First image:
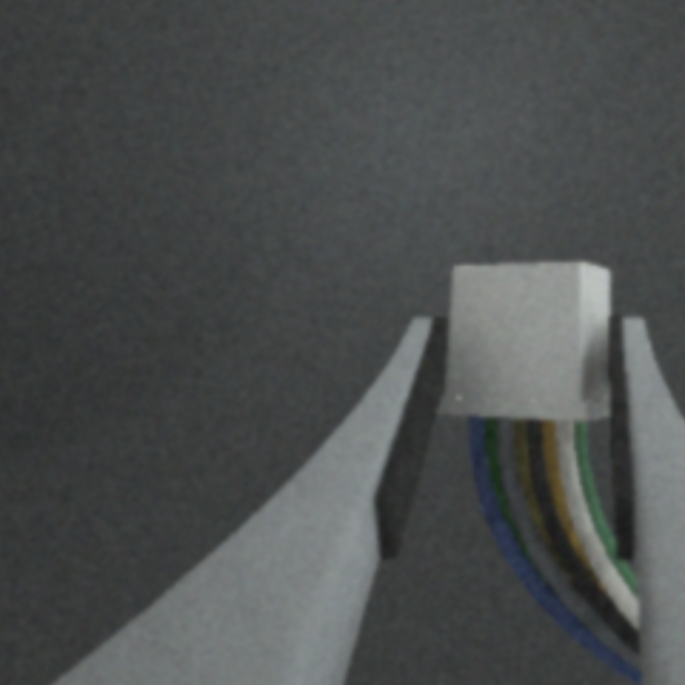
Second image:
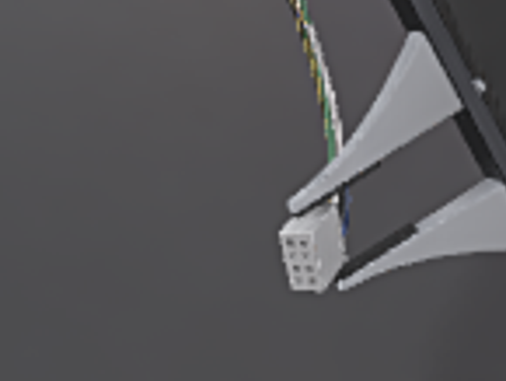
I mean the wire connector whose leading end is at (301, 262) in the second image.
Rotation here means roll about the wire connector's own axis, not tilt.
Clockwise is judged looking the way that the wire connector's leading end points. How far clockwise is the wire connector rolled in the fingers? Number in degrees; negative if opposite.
-21

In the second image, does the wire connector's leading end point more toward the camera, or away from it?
Toward
